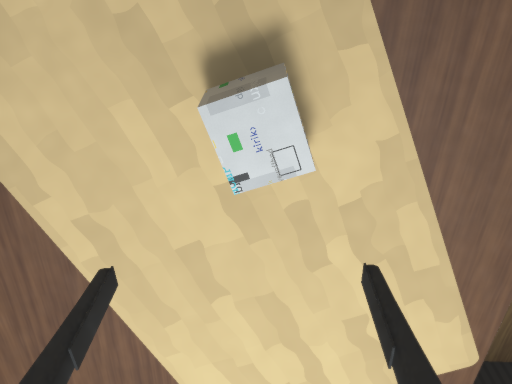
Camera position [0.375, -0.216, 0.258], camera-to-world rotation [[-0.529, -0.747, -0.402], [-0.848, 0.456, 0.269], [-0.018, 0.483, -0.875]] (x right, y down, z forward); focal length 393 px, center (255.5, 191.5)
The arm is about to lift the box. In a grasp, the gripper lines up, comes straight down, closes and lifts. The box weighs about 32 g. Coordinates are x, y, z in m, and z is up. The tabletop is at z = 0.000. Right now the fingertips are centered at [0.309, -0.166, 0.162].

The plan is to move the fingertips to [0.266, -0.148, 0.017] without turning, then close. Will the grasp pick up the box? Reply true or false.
false
